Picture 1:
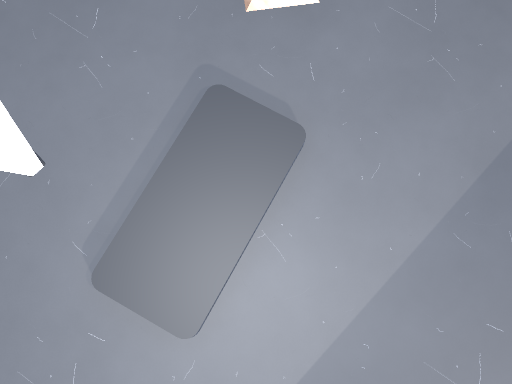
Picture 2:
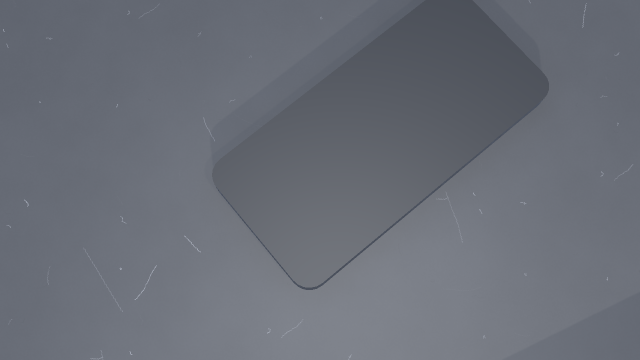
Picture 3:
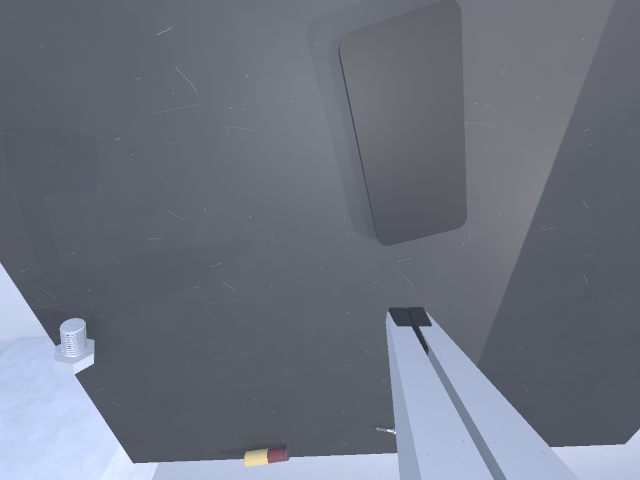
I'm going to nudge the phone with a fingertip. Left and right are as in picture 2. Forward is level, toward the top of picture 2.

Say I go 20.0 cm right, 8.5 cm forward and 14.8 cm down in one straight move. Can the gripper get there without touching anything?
No.
